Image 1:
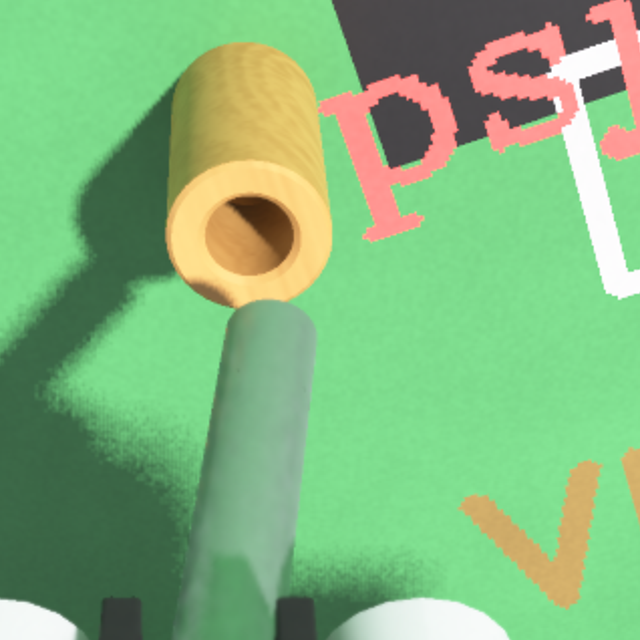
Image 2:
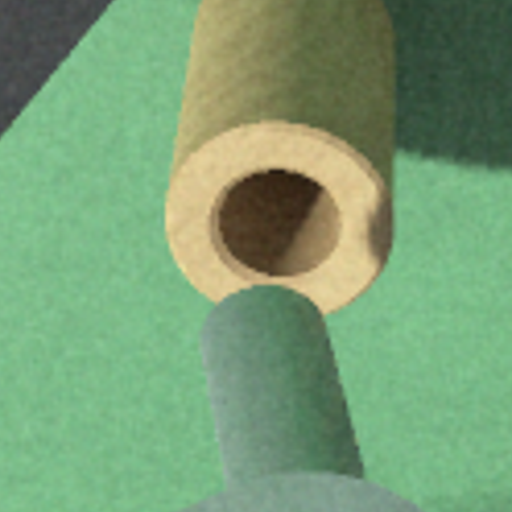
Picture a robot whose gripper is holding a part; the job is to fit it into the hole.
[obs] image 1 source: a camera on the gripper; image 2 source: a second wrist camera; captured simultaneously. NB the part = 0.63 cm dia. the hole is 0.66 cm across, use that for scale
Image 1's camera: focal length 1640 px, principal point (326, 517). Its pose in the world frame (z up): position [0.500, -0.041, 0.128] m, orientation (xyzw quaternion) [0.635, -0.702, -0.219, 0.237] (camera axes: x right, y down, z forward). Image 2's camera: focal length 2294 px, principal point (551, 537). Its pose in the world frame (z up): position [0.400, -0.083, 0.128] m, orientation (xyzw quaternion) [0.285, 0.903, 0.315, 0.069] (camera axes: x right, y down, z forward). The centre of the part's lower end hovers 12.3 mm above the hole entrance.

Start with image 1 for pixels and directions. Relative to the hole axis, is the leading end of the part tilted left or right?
Right
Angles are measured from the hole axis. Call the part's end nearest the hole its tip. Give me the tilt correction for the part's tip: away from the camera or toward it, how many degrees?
Away from the camera, 7°
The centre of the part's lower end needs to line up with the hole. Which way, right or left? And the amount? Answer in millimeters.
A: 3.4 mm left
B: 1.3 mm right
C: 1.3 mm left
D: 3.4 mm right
C
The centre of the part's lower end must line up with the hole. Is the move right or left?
Left
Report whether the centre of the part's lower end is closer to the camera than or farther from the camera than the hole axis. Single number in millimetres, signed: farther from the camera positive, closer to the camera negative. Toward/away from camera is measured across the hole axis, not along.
+0.4
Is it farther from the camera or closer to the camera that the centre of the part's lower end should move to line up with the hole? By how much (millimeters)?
Closer, 0.4 mm
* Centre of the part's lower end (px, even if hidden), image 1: (272, 329)
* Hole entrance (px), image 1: (249, 239)
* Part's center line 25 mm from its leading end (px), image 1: (233, 598)
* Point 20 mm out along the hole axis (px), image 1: (255, 386)
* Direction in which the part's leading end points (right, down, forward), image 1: [0.07, -0.70, 0.71]
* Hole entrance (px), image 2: (280, 228)
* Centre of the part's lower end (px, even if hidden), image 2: (261, 329)
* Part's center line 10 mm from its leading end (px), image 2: (289, 451)
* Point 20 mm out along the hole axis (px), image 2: (263, 441)
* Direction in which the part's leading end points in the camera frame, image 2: [-0.22, -0.63, 0.75]
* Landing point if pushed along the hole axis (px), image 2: (272, 207)
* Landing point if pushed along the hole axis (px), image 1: (267, 243)
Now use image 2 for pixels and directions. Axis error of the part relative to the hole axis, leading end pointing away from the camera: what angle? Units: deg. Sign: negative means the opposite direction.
-1
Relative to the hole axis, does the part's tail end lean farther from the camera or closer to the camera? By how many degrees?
Farther, 1°
